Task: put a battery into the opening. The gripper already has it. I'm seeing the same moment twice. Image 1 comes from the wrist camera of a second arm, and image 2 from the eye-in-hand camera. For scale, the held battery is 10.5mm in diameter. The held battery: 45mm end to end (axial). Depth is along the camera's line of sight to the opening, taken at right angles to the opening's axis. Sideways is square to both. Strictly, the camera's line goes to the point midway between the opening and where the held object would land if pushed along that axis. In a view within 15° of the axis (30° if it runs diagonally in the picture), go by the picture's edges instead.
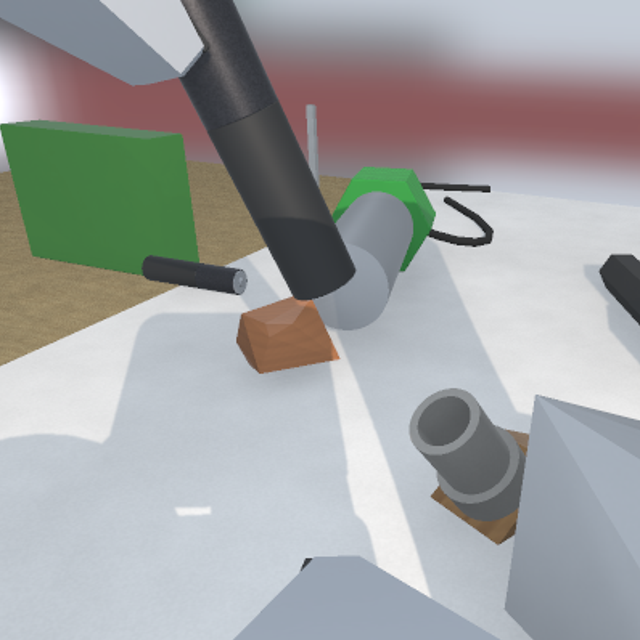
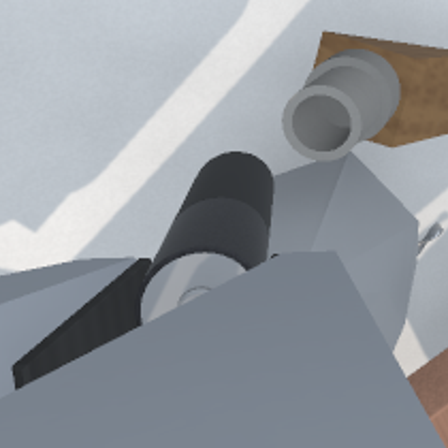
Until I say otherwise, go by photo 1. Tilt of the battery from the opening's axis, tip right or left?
left

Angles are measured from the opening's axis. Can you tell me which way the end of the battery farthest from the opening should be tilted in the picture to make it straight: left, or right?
Left

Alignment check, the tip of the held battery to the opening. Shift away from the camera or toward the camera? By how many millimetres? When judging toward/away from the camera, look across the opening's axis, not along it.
toward, 1.9 mm

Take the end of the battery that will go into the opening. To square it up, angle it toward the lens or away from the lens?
Away from the lens

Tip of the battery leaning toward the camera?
Yes

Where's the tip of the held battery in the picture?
[325, 284]

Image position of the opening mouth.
[443, 420]

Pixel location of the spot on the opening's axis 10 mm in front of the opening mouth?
[422, 393]

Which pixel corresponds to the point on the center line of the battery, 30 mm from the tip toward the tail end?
[228, 85]

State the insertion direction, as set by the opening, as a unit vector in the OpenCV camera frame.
[0.40, 0.55, 0.73]

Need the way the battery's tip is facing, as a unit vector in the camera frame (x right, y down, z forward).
[0.34, 0.79, 0.51]

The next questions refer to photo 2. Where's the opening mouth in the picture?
[321, 123]

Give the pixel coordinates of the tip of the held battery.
[234, 187]

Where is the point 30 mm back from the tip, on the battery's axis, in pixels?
[214, 255]

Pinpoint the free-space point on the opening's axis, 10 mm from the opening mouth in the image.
[305, 138]

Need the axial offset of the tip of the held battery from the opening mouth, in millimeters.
40.8 mm

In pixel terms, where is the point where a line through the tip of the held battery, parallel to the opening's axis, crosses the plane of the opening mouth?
[321, 112]

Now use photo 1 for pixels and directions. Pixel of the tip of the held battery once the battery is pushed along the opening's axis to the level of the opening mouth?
[434, 418]
